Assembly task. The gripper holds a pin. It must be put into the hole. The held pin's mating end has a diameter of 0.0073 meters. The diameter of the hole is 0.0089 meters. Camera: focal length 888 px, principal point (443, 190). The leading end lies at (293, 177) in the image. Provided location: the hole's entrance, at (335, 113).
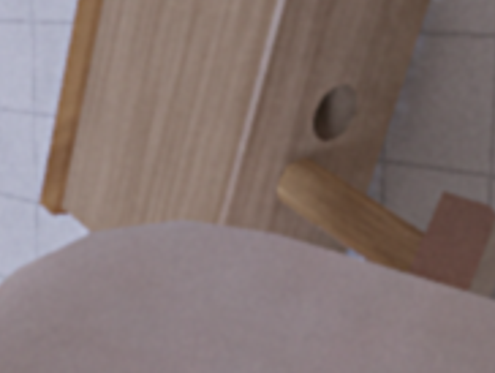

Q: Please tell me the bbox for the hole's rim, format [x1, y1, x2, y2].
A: [312, 84, 357, 141]

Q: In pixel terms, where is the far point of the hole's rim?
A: (350, 124)

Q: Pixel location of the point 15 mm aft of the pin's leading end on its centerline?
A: (367, 228)

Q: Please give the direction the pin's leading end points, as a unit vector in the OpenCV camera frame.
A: [-0.75, -0.46, 0.48]

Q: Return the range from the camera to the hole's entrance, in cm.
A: 12.9 cm

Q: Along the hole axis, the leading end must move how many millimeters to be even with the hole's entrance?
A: 0.2 mm

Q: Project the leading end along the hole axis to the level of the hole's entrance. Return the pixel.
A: (292, 177)

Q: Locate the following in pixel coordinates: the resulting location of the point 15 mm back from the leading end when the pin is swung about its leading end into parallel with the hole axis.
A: (367, 227)

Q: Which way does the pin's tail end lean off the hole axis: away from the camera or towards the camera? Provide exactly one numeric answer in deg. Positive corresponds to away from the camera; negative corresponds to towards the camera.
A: 0

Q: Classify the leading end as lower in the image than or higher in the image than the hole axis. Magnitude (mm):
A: 11.0 mm lower

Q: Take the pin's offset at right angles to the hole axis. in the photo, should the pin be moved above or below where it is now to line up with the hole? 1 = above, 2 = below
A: 1

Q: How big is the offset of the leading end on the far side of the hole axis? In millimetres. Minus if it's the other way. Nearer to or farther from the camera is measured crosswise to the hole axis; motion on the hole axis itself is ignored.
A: -0.4
